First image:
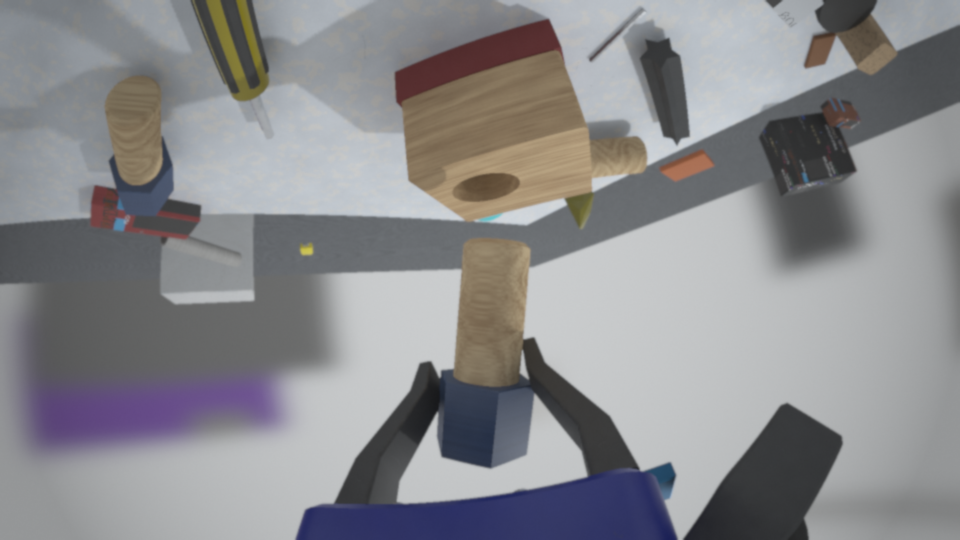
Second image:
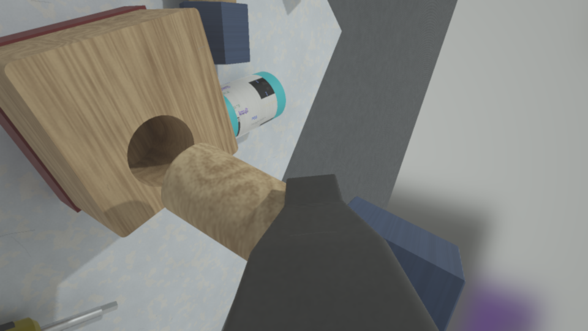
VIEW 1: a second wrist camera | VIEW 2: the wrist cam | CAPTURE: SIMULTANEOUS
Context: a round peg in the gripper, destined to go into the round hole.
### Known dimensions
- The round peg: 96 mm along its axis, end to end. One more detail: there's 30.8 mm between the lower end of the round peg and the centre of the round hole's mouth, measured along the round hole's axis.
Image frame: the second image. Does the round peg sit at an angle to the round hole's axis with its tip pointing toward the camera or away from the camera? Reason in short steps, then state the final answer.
If it were straight, the round peg would be seen about 41° from end-on
It's seen about 56° from end-on
Its tail end leans 56 - 41 = 15° away from the camera, so its tip points toward the camera
Final answer: toward
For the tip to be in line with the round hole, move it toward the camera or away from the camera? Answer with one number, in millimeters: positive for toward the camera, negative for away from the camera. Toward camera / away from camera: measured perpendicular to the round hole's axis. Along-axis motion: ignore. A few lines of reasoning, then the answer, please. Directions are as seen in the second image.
The second image: tip at (188, 175), round hole at (164, 151)
The first image: tip at (497, 242), round hole at (486, 188)
Let g be the gap along the axis, d the offset away from the second image's camera, and s the offset downward in the second image
s ≈ 5.6 mm
In the second image it looks 11.6 mm out along the axis: 0.59 g + 0.81 d - 0.02 s = 11.6
In the first image it looks 24.6 mm out along the axis: 0.92 g + 0.31 d - 0.24 s = 24.6
Solving: g = 30.9 mm, d = -8.1 mm
Final answer: -8.1
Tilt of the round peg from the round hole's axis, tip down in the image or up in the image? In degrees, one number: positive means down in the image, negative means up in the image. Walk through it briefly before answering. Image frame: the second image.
Tip at (188, 175)
30 mm back along its center line: (250, 211)
If it were straight, that would be at (244, 198)
The difference has a component of 10.9 px down in the image
At about 2.89 px/mm, that's 10.9 / 2.89 = 3.8 mm
Its tail end leans asin(3.8 / 30) = 7° that way, so its tip points up in the image
Final answer: -7
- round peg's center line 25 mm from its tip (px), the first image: (492, 298)
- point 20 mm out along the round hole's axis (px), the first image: (493, 226)
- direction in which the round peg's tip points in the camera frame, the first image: [0.08, -1.00, 0.05]
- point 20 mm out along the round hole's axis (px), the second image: (191, 161)
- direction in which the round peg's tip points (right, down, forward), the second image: [-0.85, -0.42, 0.32]
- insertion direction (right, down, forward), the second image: [-0.82, -0.24, 0.52]
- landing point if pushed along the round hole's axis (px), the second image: (144, 157)
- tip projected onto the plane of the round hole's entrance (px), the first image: (486, 180)
